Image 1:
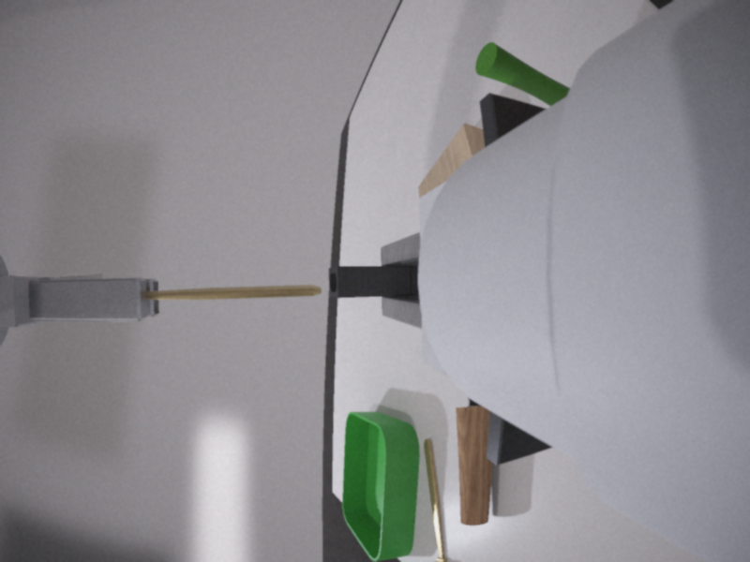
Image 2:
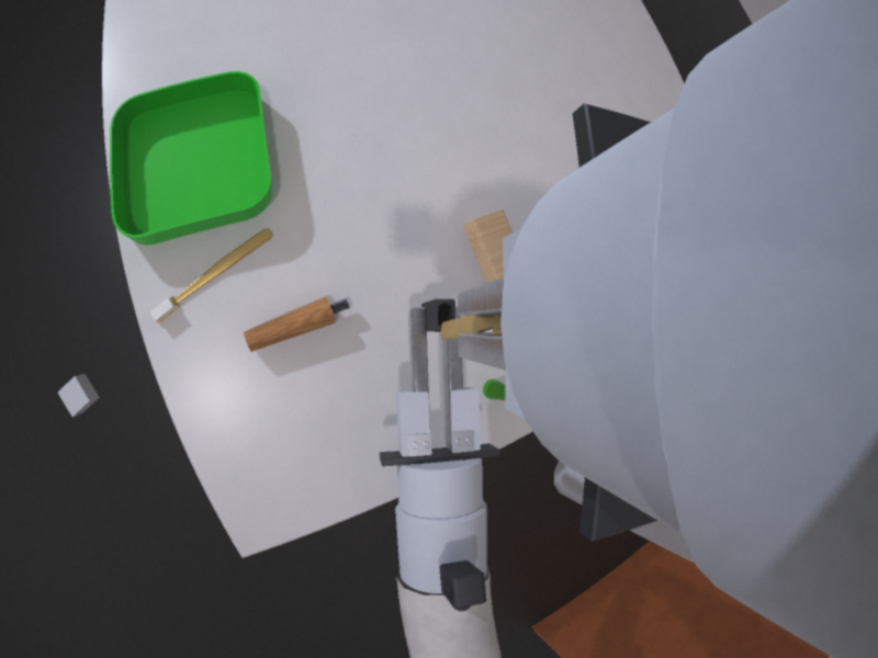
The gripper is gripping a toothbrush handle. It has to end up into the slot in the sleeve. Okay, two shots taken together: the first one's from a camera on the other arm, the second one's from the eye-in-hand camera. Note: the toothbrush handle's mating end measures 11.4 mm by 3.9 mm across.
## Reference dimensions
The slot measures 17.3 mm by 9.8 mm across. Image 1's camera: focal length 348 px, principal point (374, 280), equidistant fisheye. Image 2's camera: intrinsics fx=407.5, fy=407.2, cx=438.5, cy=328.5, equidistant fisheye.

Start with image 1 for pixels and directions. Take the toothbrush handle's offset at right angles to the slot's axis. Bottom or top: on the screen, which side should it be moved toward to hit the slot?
top
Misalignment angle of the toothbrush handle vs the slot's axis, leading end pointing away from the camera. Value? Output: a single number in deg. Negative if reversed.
-3
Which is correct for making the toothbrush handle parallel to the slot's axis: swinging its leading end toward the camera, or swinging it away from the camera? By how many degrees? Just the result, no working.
Away, 3 deg
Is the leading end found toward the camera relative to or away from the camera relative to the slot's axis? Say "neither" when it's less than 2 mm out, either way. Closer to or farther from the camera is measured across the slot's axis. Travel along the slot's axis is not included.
Toward
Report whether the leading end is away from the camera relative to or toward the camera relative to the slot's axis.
Toward
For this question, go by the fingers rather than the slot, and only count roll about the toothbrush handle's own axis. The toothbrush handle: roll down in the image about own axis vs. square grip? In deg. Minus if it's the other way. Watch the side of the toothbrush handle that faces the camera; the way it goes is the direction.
9
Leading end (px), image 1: (320, 289)
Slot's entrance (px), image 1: (333, 282)
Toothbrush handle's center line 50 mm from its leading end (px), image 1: (211, 293)
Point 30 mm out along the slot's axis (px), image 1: (271, 283)
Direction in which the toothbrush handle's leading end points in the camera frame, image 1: [0.96, -0.03, 0.27]
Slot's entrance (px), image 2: (444, 315)
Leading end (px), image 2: (442, 331)
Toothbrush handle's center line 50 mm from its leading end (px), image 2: (462, 327)
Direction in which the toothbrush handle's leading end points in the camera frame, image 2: [-0.20, 0.04, 0.98]
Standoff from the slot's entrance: 8 mm
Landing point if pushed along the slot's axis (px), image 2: (440, 330)
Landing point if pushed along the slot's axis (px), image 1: (337, 289)
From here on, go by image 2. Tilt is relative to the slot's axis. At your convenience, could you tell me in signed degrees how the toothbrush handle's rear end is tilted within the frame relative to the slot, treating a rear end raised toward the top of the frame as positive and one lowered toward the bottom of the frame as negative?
+3°
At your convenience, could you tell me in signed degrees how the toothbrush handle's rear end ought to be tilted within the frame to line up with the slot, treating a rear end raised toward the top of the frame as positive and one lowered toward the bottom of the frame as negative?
-3°
